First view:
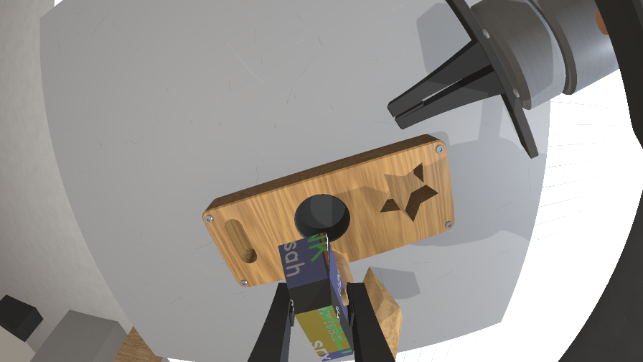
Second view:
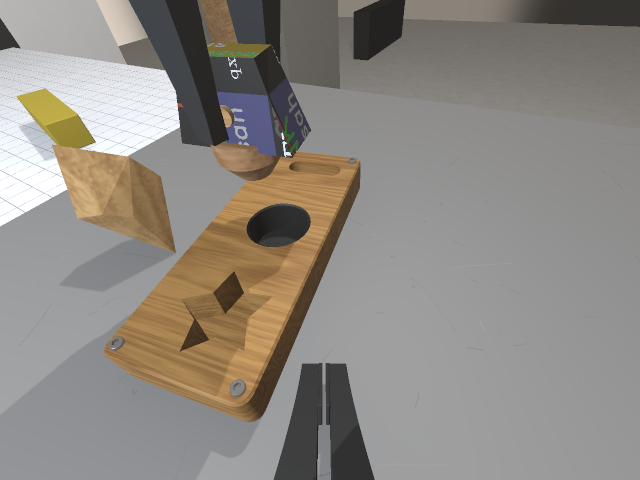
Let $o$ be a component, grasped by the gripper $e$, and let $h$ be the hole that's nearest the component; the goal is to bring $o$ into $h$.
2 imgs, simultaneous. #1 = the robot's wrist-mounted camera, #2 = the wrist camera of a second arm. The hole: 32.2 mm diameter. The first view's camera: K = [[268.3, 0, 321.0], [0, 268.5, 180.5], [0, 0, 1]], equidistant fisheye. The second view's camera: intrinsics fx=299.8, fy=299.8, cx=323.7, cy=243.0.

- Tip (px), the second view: [256, 170]
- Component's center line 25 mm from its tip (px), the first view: [321, 293]
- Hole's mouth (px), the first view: [322, 219]
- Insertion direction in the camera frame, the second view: [0.07, 0.69, 0.72]

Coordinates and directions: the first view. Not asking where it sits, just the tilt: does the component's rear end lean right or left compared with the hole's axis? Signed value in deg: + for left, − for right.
-3

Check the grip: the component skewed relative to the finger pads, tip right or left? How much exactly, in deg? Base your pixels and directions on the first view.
5° left

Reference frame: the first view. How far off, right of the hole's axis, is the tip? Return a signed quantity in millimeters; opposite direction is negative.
-4.2
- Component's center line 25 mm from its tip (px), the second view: [241, 120]

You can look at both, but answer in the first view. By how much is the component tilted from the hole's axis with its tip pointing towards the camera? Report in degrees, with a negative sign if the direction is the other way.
-1
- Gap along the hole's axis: 26.8 mm
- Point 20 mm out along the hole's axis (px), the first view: [323, 237]
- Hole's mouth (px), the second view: [278, 223]
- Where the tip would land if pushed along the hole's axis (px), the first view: [316, 236]
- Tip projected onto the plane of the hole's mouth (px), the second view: [267, 212]
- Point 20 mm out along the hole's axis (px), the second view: [271, 192]
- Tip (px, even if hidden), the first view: [317, 262]
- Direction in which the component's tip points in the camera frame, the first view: [-0.08, -0.31, 0.95]

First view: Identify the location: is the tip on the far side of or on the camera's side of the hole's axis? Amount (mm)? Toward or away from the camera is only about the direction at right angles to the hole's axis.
11.6 mm to the far side
